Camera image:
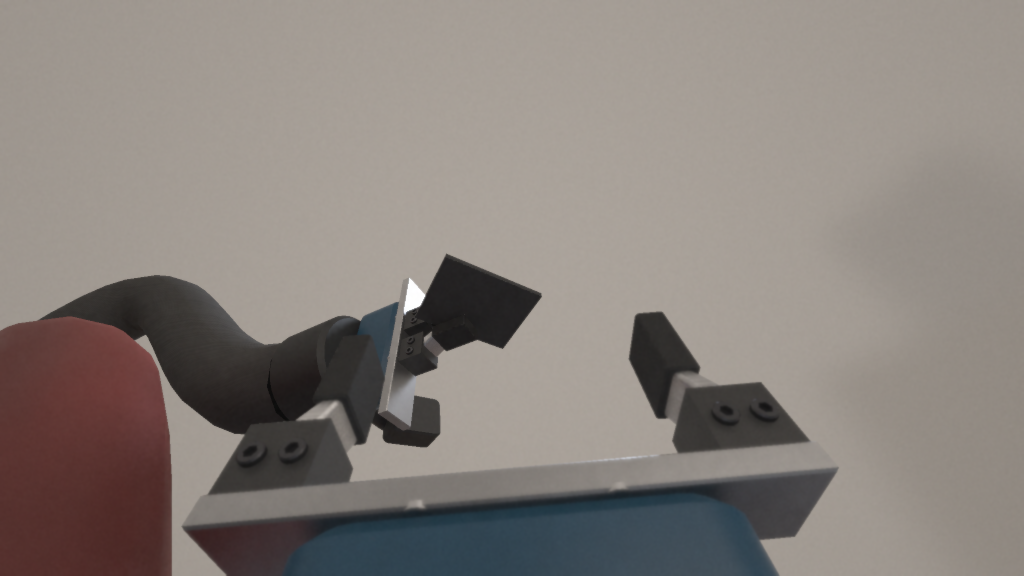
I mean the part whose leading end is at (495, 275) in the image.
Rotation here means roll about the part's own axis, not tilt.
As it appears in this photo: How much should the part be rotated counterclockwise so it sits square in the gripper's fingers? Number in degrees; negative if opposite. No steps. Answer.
6.0
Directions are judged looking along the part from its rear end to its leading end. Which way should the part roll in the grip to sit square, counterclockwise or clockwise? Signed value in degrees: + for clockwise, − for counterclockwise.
6.0
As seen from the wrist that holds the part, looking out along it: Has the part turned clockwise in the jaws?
No
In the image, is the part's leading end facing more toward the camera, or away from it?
Toward
